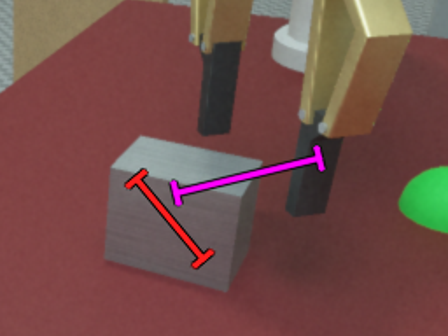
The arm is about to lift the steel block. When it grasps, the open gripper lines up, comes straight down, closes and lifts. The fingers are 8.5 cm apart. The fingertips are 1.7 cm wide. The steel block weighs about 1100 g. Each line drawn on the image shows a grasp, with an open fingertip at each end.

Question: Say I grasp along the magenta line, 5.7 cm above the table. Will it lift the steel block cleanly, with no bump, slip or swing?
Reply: No.
